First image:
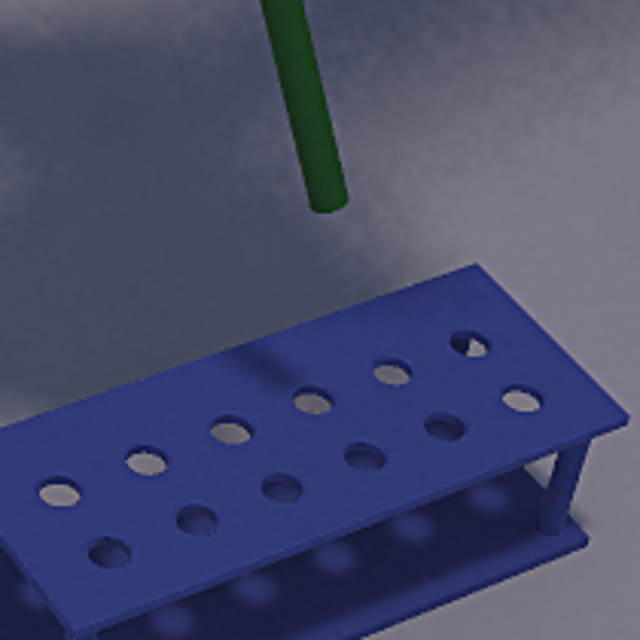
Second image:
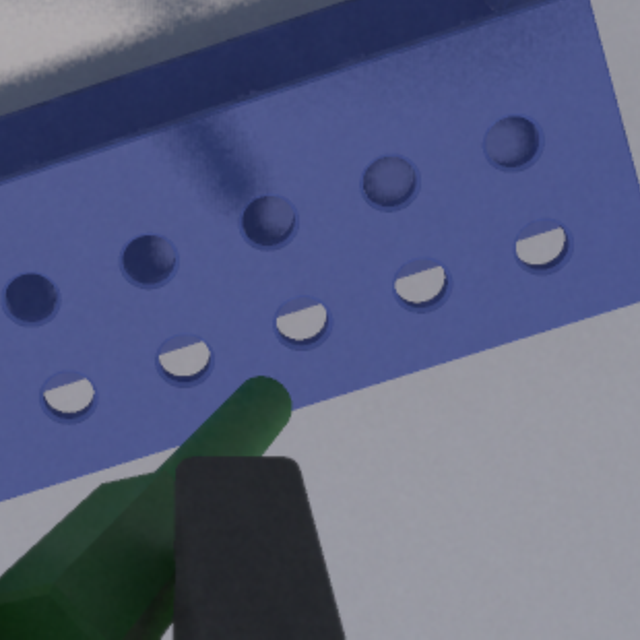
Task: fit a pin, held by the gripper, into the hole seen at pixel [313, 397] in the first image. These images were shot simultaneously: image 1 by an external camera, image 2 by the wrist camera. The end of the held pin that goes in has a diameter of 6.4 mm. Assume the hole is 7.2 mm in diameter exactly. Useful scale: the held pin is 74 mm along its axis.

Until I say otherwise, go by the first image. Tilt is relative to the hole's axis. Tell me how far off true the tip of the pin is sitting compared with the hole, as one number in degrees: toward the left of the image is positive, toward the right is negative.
-22°

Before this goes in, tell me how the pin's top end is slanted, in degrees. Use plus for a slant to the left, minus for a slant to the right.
+22°

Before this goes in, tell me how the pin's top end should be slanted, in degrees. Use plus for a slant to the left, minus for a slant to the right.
-22°

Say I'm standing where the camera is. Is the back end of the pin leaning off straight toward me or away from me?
Away

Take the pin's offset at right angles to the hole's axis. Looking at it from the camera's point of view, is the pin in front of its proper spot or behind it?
front

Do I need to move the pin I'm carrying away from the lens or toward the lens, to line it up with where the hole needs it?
I need to move it away from the lens.

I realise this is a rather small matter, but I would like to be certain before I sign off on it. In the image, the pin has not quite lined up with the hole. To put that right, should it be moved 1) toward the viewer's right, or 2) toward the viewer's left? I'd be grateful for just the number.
1

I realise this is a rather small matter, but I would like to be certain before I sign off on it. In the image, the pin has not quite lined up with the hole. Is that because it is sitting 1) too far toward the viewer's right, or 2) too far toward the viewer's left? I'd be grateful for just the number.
2

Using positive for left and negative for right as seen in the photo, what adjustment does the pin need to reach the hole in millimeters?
-4.1 mm
